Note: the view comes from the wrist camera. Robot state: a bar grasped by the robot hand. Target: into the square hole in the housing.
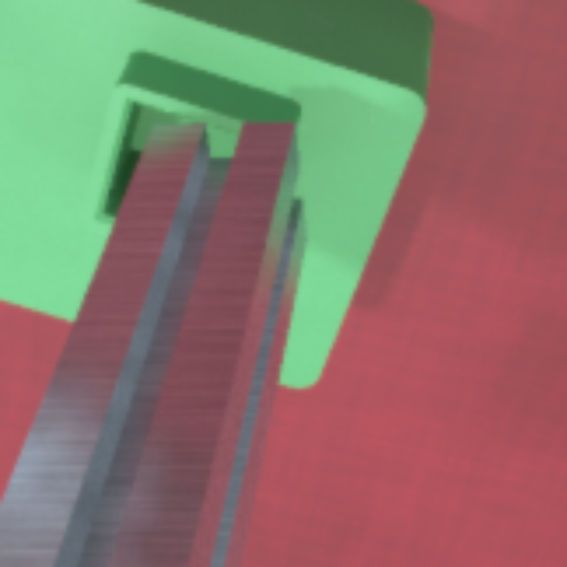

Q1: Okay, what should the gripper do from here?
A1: Roll the bar 21° clockwise, as seen from its back end. Move the bar 6.6 mm left and 5.5 mm farther from the camera. Then push it straight in.
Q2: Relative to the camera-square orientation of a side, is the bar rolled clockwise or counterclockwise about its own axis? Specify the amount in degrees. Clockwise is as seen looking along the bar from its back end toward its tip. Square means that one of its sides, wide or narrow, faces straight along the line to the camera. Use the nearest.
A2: counterclockwise, 20°
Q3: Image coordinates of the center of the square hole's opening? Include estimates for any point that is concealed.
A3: [184, 183]
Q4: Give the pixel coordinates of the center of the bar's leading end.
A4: [232, 183]
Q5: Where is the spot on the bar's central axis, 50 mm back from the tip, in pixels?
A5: [162, 421]
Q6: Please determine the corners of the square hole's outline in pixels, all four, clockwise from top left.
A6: [131, 104], [270, 148], [233, 258], [101, 217]
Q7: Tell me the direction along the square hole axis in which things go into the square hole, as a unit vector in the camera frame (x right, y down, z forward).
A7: [0.08, -0.53, 0.84]
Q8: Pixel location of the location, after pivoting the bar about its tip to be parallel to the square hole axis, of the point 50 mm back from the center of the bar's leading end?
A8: [161, 420]
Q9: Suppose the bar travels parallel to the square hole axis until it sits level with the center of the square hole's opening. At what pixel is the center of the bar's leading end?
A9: [236, 167]
